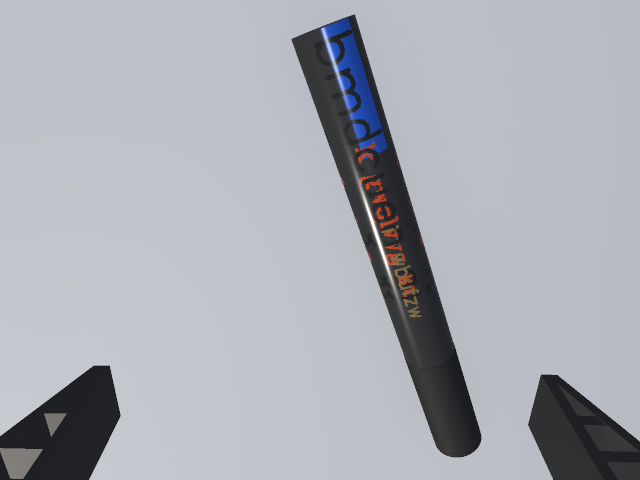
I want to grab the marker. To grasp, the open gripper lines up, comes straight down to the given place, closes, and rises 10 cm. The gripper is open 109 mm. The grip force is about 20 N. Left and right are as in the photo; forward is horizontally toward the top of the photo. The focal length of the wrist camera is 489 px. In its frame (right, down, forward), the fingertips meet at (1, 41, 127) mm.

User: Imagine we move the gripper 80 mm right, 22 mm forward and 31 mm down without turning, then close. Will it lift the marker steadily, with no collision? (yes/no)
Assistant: no
